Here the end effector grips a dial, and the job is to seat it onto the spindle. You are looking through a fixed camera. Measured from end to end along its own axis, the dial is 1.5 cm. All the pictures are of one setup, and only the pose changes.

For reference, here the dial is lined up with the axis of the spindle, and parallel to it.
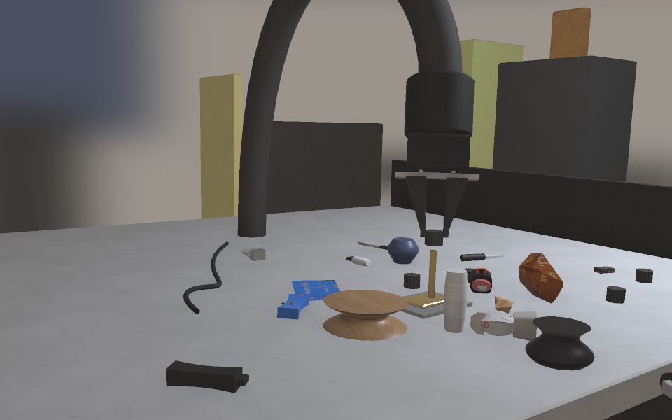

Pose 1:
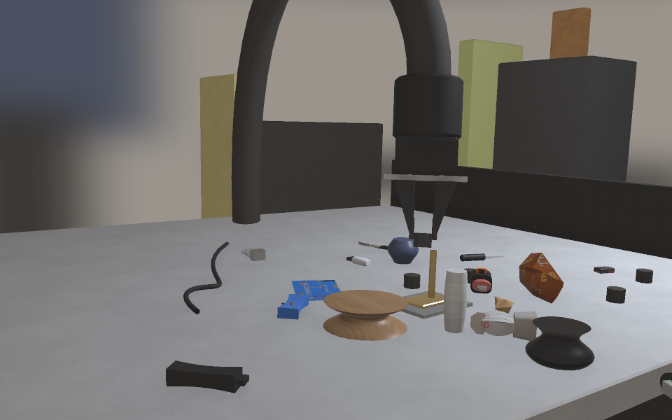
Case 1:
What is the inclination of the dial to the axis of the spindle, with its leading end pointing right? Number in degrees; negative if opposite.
0

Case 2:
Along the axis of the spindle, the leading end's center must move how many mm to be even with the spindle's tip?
3.1 mm

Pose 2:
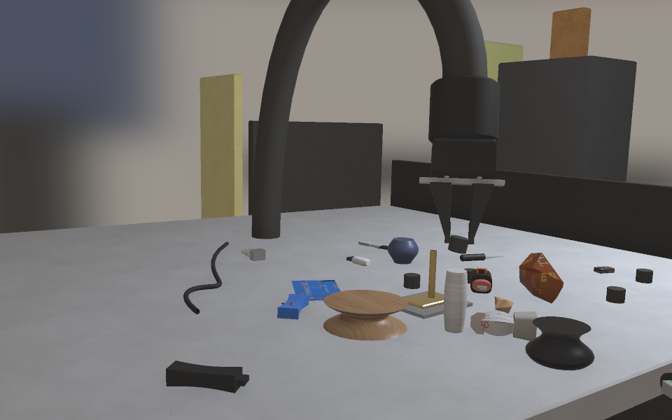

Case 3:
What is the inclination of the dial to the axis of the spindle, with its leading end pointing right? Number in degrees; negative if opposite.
-10

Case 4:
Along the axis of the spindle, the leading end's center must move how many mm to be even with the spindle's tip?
2.0 mm

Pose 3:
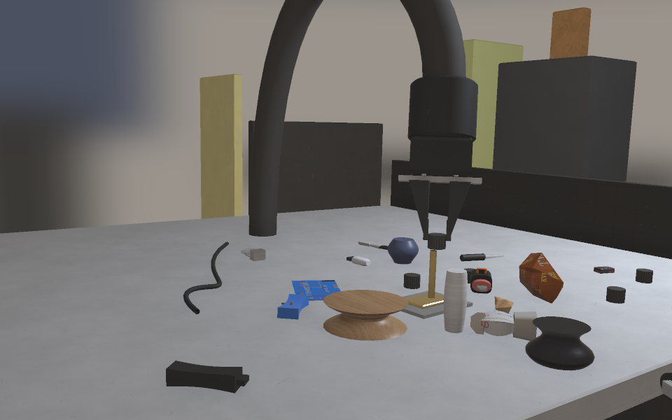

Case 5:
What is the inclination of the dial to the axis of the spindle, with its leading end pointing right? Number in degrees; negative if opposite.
0

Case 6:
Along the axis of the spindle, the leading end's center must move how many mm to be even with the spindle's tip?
2.3 mm

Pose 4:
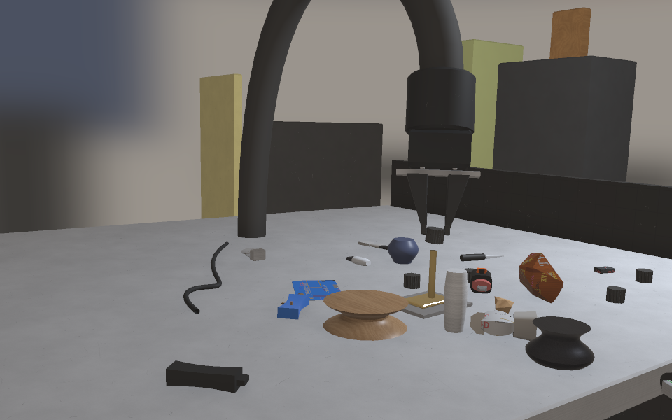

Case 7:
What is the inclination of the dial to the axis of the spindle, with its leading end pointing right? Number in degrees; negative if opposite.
-5

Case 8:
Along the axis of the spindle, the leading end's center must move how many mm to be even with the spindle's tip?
10.1 mm

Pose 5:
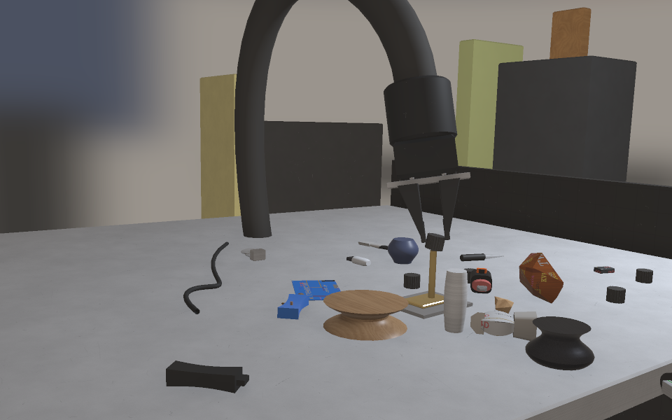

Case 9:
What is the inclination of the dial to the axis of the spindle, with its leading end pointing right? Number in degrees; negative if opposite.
-10

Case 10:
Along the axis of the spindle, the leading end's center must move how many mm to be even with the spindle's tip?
2.2 mm

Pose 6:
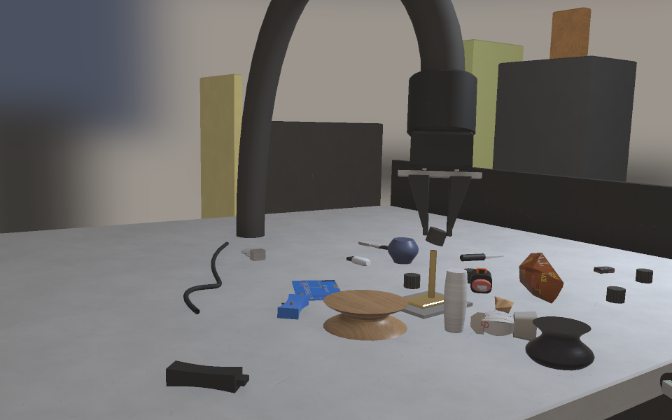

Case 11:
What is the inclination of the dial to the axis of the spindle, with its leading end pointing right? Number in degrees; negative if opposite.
-17

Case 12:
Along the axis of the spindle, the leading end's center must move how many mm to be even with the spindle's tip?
8.8 mm

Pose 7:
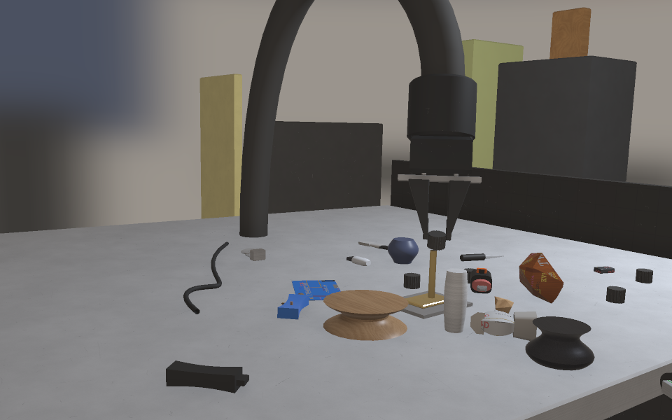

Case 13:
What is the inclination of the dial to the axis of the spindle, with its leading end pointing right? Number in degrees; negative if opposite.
-2

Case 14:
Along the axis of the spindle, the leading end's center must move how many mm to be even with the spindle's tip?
3.9 mm
